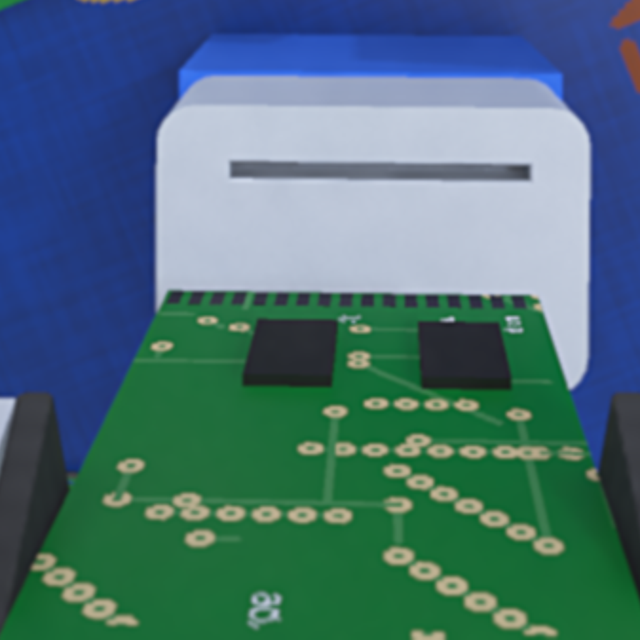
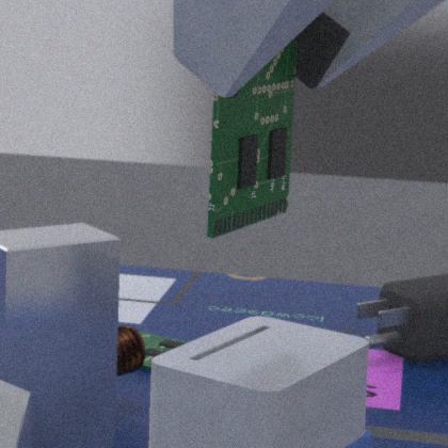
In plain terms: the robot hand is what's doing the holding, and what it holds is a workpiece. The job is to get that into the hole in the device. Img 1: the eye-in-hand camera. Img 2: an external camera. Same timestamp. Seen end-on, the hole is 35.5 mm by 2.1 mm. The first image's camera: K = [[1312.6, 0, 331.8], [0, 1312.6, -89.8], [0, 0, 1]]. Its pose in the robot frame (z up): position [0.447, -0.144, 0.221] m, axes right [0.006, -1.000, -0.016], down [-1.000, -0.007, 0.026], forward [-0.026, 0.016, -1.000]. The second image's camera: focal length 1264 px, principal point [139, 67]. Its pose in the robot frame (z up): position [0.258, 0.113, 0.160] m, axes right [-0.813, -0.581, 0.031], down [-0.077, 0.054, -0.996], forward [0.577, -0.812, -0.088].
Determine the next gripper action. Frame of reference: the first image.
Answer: Shift the workpiece 3.3 mm right and 5.3 mm toward the top of the picture. Then guide it straight in.
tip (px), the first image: [352, 299]
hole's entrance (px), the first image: [380, 171]
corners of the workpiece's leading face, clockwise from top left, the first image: [168, 289], [537, 294], [537, 310], [168, 305]
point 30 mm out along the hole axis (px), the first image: [386, 242]
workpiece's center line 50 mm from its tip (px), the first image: [328, 607]
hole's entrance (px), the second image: [232, 341]
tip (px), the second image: [249, 224]
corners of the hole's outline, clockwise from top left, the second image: [188, 358], [265, 324], [272, 326], [196, 360]
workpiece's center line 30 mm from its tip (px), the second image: [255, 99]
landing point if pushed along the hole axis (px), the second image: [244, 349]
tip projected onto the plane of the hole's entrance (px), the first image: [352, 216]
